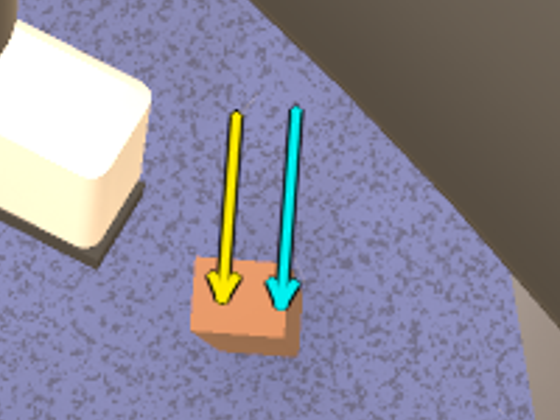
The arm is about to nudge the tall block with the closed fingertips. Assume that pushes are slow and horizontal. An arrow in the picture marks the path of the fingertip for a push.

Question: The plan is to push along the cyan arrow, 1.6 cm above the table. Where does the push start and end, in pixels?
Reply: From (296, 110) to (281, 304)

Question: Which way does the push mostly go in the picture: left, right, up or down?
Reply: down

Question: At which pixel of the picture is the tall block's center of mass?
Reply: (251, 311)

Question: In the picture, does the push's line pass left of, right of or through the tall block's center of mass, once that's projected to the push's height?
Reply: Right of it

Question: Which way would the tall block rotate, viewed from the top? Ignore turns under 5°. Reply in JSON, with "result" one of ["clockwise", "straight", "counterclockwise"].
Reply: {"result": "clockwise"}
